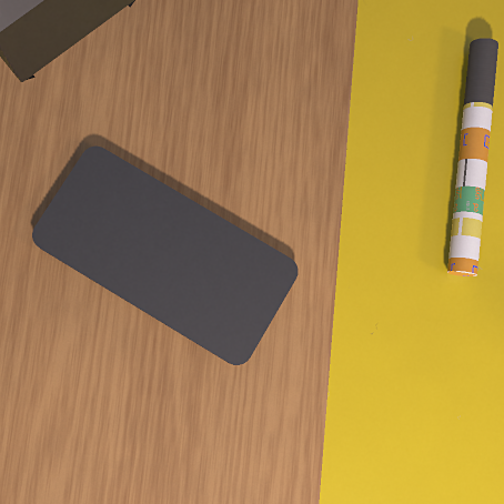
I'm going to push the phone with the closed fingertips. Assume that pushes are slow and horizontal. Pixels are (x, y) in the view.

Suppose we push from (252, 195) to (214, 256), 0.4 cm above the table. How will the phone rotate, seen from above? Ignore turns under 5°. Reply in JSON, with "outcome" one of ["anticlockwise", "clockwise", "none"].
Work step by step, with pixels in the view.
In the view, it goes mostly down.
The center of mass is at (165, 254).
The push's line passes right of the center of mass.
Pushing down, right of the center of mass, turns it clockwise.
Answer: {"outcome": "clockwise"}
